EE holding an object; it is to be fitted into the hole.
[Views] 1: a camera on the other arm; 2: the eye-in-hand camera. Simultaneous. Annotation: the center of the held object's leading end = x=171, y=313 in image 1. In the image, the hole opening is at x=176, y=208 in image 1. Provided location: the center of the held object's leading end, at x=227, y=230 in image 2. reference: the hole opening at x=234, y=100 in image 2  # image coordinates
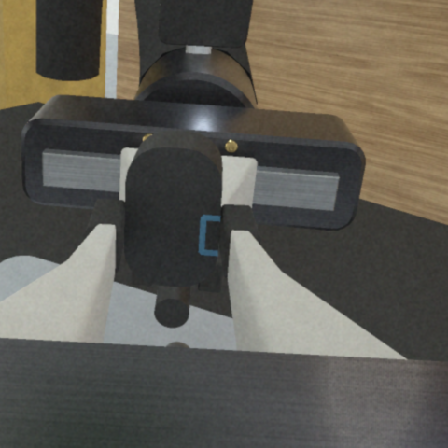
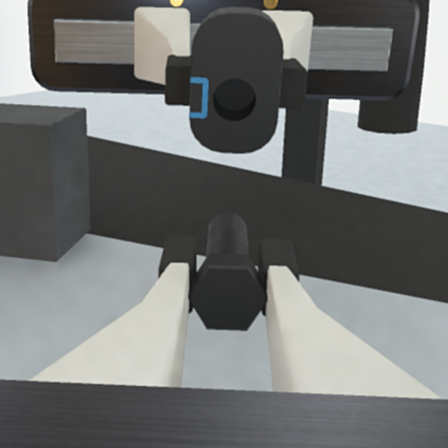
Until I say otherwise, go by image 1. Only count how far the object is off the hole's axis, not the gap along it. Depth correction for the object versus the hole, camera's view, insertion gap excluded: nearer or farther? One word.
nearer
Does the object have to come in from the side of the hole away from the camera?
Yes
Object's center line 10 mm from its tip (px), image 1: x=173, y=293
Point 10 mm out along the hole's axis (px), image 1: x=179, y=195
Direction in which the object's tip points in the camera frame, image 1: [-0.11, 0.39, -0.91]
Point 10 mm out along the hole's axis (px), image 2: x=233, y=109
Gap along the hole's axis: 4.4 mm
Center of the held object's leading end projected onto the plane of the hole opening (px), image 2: x=227, y=223
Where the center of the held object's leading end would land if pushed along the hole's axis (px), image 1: x=170, y=321
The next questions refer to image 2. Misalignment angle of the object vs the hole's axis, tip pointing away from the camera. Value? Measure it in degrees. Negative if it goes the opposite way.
5
